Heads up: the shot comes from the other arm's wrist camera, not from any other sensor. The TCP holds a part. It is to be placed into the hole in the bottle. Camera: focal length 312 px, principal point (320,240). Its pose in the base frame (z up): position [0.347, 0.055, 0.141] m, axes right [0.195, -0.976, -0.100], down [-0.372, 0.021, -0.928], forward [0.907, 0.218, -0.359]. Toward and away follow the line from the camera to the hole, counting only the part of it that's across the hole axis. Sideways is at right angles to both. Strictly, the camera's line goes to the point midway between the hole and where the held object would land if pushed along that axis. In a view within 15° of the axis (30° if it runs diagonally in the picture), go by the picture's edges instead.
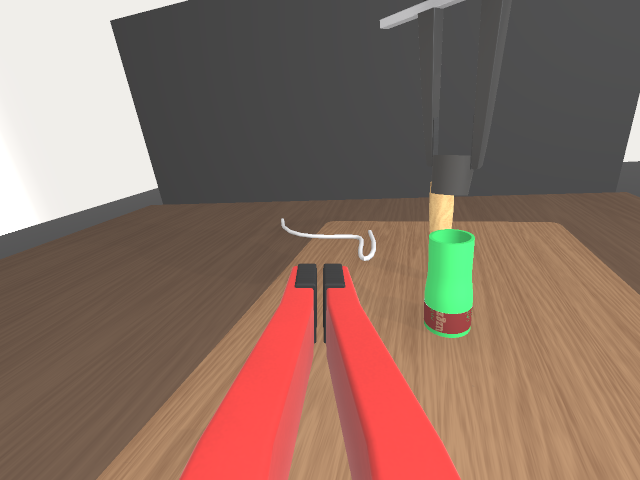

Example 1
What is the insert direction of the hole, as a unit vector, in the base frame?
[0.00, 0.00, -1.00]
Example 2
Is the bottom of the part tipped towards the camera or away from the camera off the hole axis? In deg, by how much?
10° towards
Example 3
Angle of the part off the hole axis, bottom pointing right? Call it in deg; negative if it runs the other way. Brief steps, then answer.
Bottom at (449,193)
20 mm back along its center line: (452,167)
If it were straight, that would be at (450,167)
The difference has a component of 2.2 px right
At about 1.43 px/mm, that's 2.2 / 1.43 = 1.5 mm
Its upper end leans asin(1.5 / 20) = 4° that way, so its bottom points left
So: -4
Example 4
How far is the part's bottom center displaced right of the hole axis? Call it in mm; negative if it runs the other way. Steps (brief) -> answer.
Bottom at (449,193), hole at (451,236)
Gap along the axis ≈ 34.1 mm
Pushed straight in, it lands at (447,234)
Its miss has a component of 4.4 px left
Scale that way ≈ 1.34 px/mm
Offset = 4.4 / 1.34 = 3.3 mm
So: -3.3
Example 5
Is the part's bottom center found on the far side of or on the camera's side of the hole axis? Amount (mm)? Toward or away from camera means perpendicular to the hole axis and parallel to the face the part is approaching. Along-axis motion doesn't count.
Unclear from this view: somewhere between 0.0 mm and 10.0 mm to the far side. I'd look again from closer, or from another side.
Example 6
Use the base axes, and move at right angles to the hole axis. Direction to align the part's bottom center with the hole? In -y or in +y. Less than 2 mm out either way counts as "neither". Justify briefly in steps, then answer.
Move right ≈ 3.3 mm, along [-0.18, -0.98, 0.00]
Move away from the camera ≈ -2.8 mm, along [0.98, -0.18, 0.00]
y: 3.3 × -0.98 + -2.8 × -0.18 = -2.7 mm
So: -y
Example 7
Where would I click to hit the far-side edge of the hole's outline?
(451,230)
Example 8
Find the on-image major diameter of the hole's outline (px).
39
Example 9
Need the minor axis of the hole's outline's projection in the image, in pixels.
13
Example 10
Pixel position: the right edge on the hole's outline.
(471,237)
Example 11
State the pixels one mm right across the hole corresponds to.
1.4
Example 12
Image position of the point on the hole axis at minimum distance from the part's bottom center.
(453,194)
